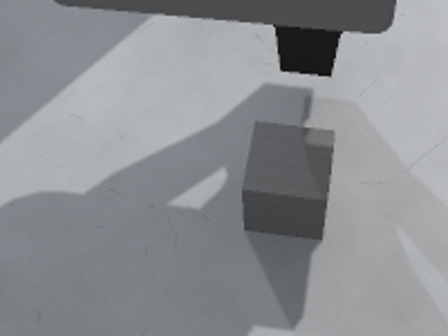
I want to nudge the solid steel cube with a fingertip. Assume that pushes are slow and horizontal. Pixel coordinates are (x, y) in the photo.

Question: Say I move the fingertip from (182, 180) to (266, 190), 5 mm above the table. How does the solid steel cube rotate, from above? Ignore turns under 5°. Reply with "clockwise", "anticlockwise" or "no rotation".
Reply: no rotation
